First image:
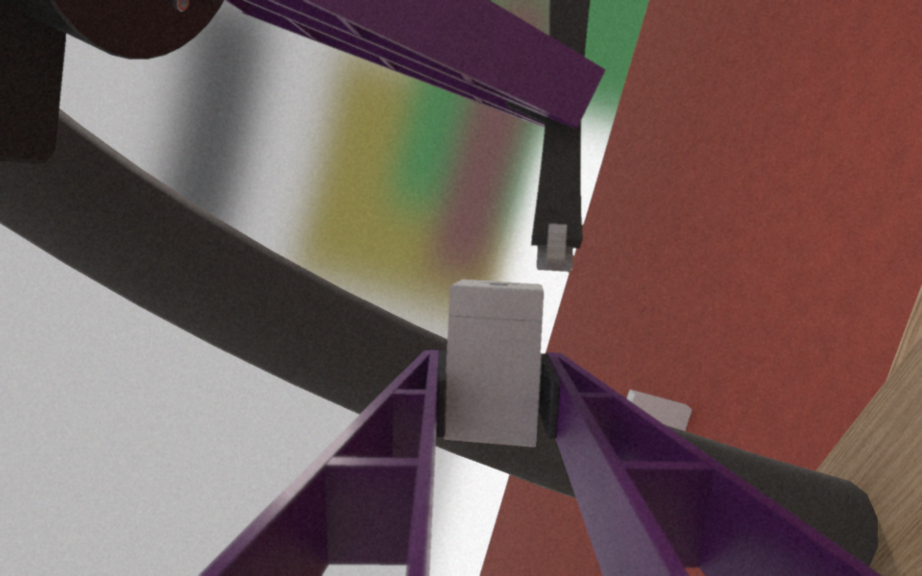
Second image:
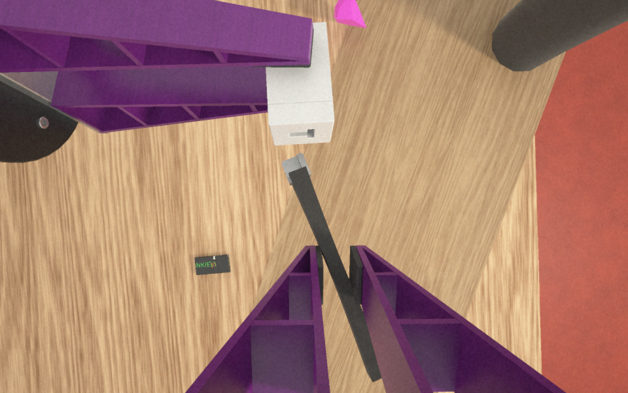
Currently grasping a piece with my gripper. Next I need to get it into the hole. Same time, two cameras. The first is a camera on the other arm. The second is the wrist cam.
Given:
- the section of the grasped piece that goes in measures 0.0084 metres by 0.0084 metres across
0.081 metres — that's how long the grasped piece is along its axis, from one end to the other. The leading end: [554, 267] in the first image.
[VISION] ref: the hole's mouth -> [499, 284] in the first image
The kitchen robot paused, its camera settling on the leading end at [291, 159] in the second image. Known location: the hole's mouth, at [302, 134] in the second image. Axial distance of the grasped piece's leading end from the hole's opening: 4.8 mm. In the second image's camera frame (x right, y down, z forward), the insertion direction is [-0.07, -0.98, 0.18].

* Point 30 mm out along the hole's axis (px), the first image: [505, 155]
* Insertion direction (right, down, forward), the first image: [-0.04, 1.00, 0.08]
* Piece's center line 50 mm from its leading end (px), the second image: [343, 287]
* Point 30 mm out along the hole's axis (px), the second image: [307, 221]
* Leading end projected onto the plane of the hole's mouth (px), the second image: [290, 146]
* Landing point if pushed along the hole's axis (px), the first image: [553, 288]
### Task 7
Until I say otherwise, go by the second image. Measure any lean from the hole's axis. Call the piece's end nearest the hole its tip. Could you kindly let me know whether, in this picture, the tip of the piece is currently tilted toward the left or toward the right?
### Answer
The tip is tilted toward the left.
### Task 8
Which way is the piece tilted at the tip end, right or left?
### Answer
Left
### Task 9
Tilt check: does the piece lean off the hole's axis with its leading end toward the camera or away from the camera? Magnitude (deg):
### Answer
Toward, 1°
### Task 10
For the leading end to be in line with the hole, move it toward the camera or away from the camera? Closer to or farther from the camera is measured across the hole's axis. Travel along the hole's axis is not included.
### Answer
Toward
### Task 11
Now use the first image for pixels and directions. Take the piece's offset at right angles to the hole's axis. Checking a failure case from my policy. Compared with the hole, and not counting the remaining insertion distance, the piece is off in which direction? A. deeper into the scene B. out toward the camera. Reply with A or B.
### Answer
B
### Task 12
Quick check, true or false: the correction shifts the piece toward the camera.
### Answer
False
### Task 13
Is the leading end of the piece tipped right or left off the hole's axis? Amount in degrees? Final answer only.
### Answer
Left, 1°
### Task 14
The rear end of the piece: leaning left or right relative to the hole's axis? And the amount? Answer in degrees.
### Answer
Right, 1°
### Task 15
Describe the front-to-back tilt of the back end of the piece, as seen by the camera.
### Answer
Leaning away from the camera
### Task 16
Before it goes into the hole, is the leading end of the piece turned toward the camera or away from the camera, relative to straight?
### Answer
toward
